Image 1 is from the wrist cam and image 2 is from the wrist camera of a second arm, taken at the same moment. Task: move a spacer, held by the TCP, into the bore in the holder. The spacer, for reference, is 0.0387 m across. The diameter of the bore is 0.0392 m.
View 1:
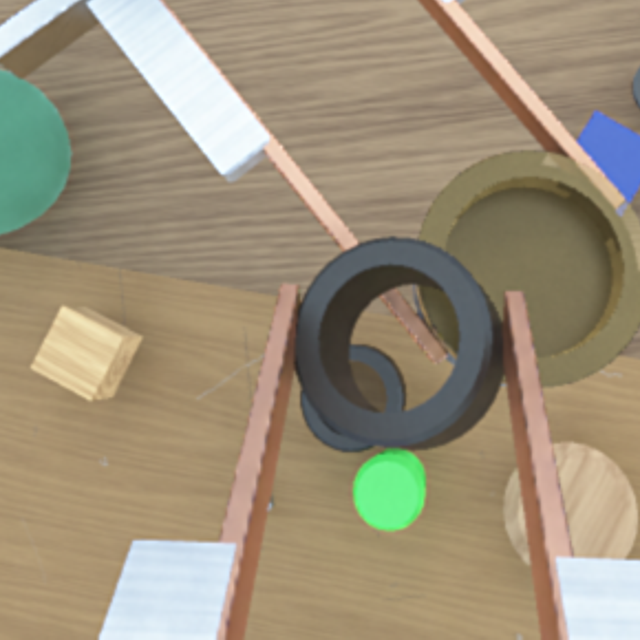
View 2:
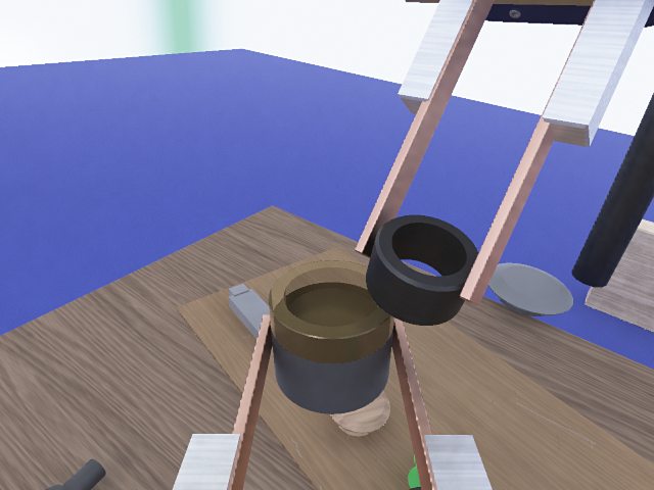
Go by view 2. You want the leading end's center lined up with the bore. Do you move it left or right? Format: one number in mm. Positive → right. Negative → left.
-32.3

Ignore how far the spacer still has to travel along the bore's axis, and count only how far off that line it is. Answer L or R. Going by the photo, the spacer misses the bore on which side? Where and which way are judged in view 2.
R

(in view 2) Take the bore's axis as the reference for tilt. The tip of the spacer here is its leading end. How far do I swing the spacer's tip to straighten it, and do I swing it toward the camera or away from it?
12°, toward the camera

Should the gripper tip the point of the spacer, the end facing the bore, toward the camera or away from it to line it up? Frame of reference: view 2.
Toward the camera

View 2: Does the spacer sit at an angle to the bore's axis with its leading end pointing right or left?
left

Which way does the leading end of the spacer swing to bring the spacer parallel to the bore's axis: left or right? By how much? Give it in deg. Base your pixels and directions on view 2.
right, 9°
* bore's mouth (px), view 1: [533, 264]
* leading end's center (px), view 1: [412, 350]
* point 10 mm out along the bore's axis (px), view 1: [540, 258]
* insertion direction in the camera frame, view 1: [0.02, 0.28, 0.96]
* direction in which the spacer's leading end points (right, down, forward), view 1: [0.27, 0.36, 0.89]
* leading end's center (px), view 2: [414, 284]
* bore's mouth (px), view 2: [332, 294]
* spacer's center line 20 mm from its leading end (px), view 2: [428, 248]
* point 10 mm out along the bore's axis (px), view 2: [332, 273]
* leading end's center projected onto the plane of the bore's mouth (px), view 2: [412, 298]
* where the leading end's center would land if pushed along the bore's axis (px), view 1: [412, 351]

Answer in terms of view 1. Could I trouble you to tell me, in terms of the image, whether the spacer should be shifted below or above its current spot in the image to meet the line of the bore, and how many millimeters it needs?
Above, 18.4 mm

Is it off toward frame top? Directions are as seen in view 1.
No
